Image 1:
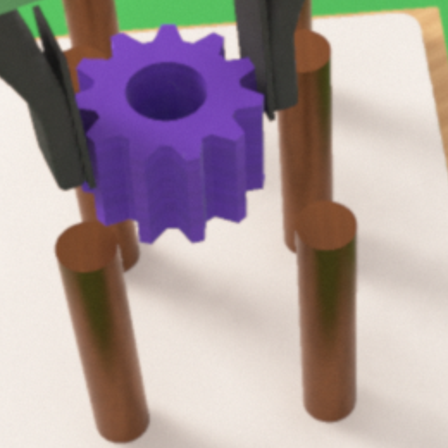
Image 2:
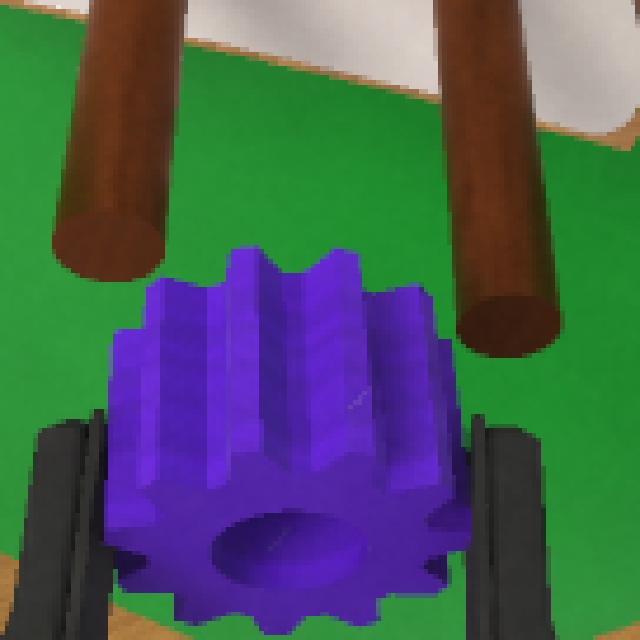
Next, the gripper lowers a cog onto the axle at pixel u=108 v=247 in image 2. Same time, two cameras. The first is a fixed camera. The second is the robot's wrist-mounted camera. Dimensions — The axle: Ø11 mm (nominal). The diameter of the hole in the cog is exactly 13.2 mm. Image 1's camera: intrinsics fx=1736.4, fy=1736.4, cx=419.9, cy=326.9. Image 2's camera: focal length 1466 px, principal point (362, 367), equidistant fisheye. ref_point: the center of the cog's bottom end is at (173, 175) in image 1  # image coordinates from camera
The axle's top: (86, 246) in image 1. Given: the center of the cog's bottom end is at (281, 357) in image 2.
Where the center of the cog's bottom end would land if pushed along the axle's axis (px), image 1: (179, 219)
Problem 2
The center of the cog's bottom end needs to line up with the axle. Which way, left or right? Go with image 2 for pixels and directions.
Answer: Left
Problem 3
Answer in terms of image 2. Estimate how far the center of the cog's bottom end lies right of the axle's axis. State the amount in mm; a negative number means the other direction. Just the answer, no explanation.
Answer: +16.8
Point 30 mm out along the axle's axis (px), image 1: (62, 133)
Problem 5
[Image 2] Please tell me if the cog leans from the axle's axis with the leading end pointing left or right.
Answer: Left
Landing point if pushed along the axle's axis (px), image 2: (283, 254)
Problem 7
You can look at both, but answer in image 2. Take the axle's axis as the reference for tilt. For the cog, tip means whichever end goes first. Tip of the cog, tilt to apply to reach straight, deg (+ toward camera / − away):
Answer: 2°
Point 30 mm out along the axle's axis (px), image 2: (79, 523)
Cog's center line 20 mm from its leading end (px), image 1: (166, 92)
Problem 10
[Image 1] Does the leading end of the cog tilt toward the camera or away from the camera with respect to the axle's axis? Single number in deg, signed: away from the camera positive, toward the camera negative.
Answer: -2
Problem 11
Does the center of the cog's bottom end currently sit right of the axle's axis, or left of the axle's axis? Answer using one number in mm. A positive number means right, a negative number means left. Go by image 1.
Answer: +16.6
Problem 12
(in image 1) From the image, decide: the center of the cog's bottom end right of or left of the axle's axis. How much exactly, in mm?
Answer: Right, 16.6 mm
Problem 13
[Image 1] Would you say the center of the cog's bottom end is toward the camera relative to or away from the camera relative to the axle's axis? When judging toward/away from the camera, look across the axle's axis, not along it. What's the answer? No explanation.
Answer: Away
